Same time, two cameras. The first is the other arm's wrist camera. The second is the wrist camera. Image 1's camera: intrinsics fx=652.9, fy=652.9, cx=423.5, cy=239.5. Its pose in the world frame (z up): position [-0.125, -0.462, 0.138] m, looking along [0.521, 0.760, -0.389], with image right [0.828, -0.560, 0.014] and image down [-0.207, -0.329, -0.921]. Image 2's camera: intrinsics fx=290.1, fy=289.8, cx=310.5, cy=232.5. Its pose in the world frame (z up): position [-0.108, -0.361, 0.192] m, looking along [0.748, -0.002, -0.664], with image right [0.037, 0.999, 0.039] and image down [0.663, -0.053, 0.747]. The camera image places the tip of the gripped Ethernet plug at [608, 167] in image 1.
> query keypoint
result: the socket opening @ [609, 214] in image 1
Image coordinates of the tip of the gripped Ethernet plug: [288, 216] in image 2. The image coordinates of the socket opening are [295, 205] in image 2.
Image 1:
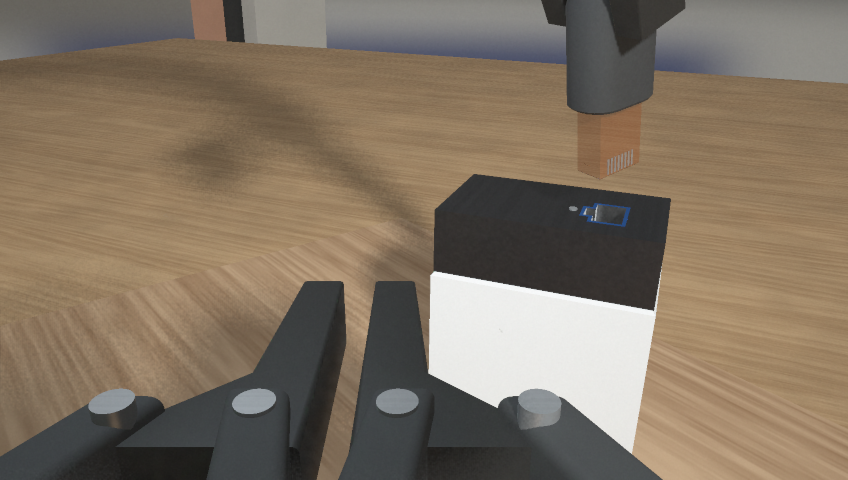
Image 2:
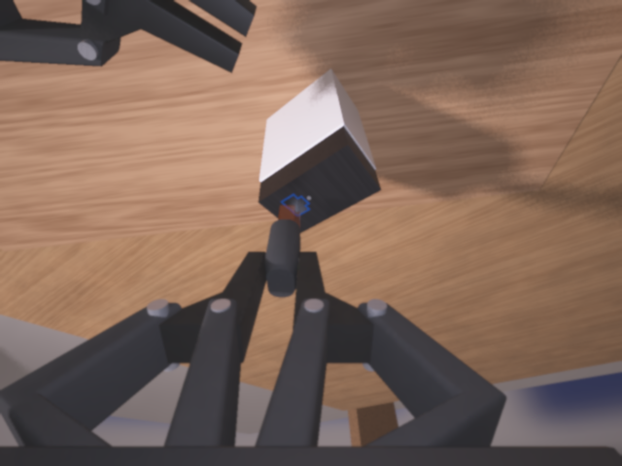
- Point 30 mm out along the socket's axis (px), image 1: [626, 84]
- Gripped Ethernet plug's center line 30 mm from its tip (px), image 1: [611, 26]
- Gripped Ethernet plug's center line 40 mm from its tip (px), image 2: [281, 281]
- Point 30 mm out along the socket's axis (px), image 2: [295, 253]
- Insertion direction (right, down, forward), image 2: [-0.04, -0.75, 0.66]
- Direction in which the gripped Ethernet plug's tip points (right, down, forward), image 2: [0.00, -0.61, 0.79]
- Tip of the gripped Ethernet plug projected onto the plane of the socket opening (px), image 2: [288, 196]
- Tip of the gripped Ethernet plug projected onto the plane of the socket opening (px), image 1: [601, 223]

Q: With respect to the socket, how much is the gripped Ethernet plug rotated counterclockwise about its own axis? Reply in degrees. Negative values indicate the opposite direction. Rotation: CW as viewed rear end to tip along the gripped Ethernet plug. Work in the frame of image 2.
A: -37.0

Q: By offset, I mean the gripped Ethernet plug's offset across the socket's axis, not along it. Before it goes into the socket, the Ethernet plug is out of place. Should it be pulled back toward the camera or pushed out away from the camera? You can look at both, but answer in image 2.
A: Pushed out

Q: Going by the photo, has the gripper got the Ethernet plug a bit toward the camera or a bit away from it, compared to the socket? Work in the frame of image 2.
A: A bit toward the camera, 5.8 mm.

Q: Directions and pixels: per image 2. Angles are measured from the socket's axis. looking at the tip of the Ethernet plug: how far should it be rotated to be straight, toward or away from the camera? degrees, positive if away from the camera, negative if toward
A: -10.4°

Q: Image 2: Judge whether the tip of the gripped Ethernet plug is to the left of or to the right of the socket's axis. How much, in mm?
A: Left, 3.5 mm

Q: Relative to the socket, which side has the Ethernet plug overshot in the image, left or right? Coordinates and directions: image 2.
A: Left

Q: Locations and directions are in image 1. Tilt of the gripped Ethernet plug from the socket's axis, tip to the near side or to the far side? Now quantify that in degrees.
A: Far side, 9.4°
